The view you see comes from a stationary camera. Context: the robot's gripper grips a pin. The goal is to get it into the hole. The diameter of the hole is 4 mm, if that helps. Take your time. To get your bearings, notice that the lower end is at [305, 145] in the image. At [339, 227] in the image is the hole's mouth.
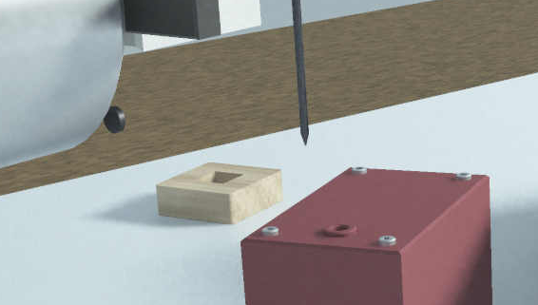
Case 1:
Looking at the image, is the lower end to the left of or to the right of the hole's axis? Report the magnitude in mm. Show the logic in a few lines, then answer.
Lower end at [305, 145], hole at [339, 227]
Gap along the axis ≈ 22.6 mm
Pushed straight in, it lands at [311, 238]
Its miss has a component of 28.4 px to the left
Scale that way ≈ 4.18 px/mm
Offset = 28.4 / 4.18 = 6.8 mm
Answer: 6.8 mm left

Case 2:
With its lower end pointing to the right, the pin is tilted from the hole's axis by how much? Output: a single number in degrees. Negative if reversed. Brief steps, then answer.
Lower end at [305, 145]
30 mm back along its center line: [297, 16]
If it were straight, that would be at [297, 16]
The difference has a component of 0.0 px to the right
At about 4.44 px/mm, that's 0.0 / 4.44 = 0.0 mm
Its upper end leans asin(0.0 / 30) = 0° that way
Answer: 0

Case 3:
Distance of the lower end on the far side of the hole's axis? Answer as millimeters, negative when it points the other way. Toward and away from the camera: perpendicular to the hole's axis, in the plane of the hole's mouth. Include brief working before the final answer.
Lower end at [305, 145], hole at [339, 227]
Gap along the axis ≈ 22.6 mm
Pushed straight in, it lands at [311, 238]
Its miss has a component of 9.0 px nearer to the camera
Scale that way ≈ 1.28 px/mm
Offset = 9.0 / 1.28 = 7.0 mm
Answer: -7.0
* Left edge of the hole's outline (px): [331, 228]
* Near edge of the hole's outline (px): [339, 230]
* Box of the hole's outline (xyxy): [331, 225, 347, 230]
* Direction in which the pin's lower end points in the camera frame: [0.07, 0.95, 0.30]
